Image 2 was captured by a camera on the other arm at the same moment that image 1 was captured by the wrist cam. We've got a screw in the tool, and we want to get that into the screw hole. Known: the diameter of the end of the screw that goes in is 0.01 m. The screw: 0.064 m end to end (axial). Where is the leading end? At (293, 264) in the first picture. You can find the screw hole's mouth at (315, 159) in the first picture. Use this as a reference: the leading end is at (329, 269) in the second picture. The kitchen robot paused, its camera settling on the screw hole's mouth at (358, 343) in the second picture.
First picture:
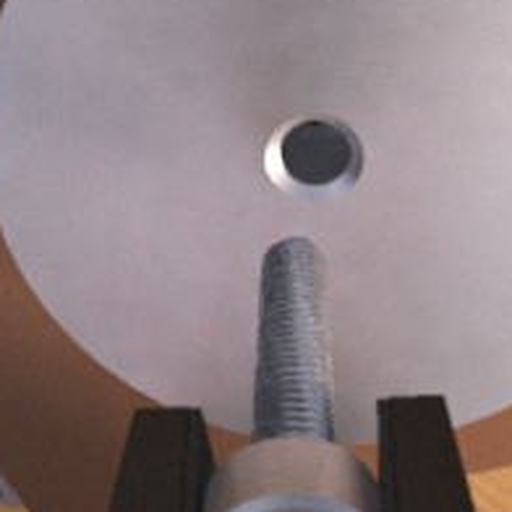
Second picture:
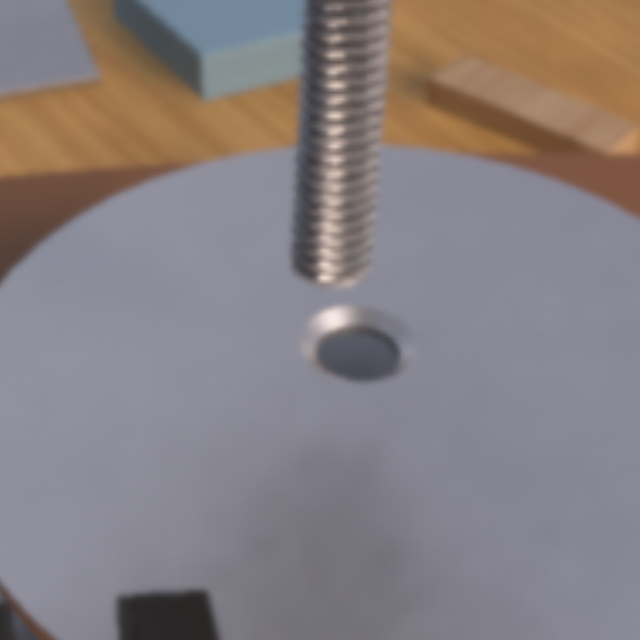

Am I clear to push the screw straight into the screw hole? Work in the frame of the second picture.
Not yet. Tilt the screw's back end 7 degrees to the near side, pivoting on its leading end. Move the screw 4 mm right and 7 mm to the far side. Then slide it straight in.
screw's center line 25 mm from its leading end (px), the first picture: (293, 354)
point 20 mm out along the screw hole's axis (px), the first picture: (316, 228)
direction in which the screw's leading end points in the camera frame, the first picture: [-0.05, -0.60, 0.80]
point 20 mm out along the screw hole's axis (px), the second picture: (366, 221)
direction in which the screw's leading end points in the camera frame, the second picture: [0.01, 0.69, 0.72]
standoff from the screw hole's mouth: 18 mm
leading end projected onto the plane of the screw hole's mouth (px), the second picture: (324, 377)
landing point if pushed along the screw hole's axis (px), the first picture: (294, 202)
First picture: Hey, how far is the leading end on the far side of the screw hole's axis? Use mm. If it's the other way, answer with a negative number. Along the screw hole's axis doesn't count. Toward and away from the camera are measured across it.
+8
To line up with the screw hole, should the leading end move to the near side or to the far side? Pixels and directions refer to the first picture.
near side
